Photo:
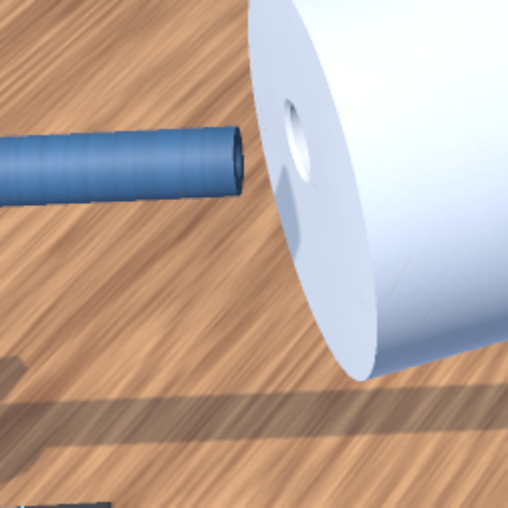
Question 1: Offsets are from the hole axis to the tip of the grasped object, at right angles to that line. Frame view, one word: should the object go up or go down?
up
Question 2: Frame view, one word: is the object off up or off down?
down
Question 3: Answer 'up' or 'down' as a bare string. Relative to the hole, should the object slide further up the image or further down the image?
up
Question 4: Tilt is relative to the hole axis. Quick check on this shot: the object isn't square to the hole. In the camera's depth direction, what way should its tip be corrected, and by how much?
Away from the camera, 19°
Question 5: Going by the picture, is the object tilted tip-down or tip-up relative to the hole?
tip-down
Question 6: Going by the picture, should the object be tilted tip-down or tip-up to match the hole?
tip-up
